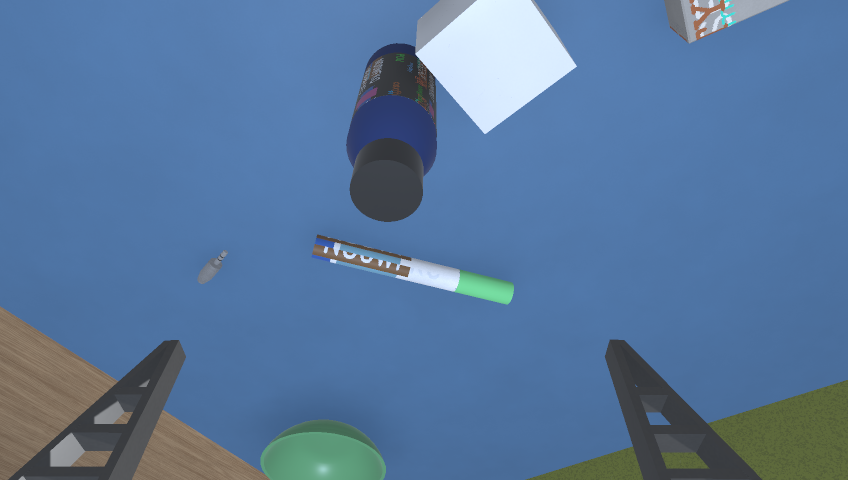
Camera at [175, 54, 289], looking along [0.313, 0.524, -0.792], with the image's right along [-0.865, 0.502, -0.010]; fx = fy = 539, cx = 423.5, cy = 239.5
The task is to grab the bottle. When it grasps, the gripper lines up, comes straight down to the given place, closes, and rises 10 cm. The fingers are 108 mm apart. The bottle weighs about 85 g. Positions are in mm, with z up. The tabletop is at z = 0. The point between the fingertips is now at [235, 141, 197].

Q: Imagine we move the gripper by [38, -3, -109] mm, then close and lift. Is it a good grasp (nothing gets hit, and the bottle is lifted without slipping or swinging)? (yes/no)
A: no

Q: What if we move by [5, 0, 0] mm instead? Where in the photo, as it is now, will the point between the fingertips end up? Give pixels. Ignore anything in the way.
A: [377, 354]

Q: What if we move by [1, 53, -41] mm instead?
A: [474, 348]
